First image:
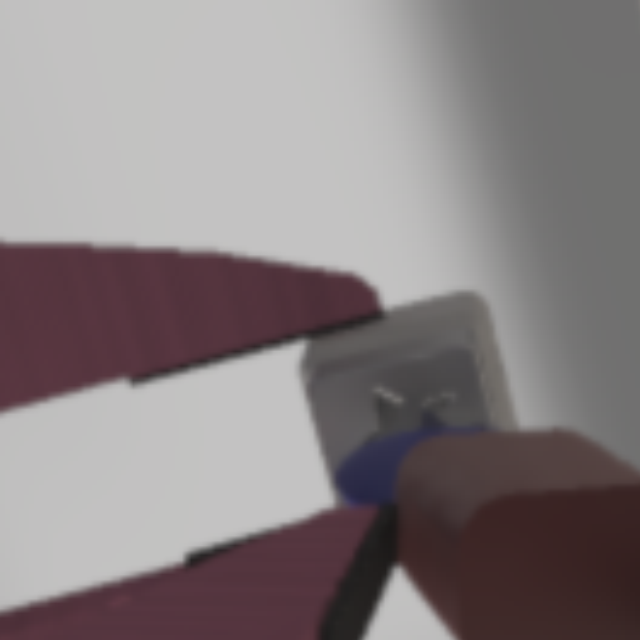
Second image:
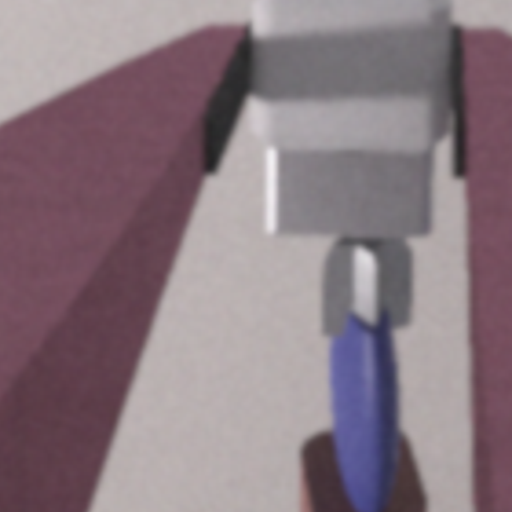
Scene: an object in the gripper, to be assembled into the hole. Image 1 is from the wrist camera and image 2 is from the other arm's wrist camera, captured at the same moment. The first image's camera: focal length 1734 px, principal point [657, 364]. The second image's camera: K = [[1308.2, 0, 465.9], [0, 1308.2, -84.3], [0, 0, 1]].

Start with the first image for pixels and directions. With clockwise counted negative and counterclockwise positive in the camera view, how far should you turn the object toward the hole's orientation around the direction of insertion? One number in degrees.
+14°
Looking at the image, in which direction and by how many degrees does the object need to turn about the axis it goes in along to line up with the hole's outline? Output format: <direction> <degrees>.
counterclockwise 14
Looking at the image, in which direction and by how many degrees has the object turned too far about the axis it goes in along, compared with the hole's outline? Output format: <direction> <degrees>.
clockwise 14
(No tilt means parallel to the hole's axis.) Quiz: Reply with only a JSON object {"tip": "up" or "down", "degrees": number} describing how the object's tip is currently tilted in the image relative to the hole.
{"tip": "down", "degrees": 2}
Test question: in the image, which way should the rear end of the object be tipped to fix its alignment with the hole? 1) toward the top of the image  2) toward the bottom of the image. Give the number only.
2
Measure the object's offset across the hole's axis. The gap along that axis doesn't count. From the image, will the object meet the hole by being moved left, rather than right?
Yes
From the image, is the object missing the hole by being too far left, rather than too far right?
No
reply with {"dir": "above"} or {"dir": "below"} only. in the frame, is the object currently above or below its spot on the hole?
{"dir": "above"}
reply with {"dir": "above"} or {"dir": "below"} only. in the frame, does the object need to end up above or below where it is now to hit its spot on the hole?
{"dir": "below"}
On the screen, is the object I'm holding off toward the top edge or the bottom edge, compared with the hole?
top
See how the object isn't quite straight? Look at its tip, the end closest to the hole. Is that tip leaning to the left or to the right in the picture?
Left
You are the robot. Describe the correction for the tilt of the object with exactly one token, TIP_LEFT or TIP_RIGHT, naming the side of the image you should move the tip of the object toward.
TIP_RIGHT
